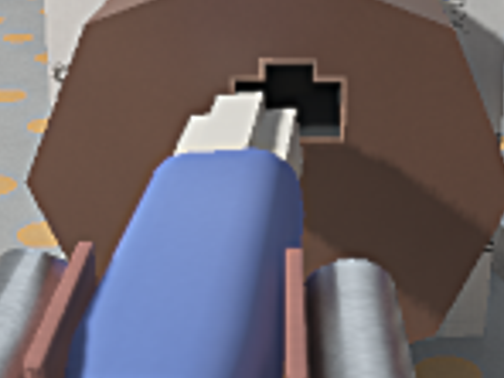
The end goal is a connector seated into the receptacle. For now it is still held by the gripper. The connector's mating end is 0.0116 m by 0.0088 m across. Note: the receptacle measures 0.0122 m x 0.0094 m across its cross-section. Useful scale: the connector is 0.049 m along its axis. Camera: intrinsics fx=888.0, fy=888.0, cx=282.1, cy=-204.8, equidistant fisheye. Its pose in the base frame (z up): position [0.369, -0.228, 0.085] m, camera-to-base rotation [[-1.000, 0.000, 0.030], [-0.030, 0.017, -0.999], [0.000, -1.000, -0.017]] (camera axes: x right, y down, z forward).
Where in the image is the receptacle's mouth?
(287, 109)
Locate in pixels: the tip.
(247, 137)
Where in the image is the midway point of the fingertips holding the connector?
(191, 304)
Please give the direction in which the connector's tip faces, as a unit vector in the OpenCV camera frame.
[0.08, -0.05, 1.00]
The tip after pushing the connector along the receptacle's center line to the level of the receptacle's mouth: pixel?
(249, 126)
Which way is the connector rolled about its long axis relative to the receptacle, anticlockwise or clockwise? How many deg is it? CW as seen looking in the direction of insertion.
7 degrees anticlockwise
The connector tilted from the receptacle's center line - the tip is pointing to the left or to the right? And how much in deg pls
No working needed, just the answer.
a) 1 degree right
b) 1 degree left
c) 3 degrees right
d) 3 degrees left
c
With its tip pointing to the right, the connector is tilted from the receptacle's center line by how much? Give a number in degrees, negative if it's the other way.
+3
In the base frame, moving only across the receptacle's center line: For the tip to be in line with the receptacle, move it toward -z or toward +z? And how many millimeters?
2 mm +z
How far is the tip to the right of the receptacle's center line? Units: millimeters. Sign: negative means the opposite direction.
-4
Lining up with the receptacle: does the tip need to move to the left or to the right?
Right
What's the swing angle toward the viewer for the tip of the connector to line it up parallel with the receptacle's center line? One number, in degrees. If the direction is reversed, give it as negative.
-2
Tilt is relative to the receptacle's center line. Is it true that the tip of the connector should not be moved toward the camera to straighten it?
Yes
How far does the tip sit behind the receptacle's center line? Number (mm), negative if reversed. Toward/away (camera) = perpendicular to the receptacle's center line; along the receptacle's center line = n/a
+3
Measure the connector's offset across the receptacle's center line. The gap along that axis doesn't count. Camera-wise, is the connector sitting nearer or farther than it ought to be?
farther
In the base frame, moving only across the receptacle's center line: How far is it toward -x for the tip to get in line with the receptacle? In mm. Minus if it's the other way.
+4
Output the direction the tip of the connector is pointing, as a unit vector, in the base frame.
[-0.05, -1.00, 0.03]
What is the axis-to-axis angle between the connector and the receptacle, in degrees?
4
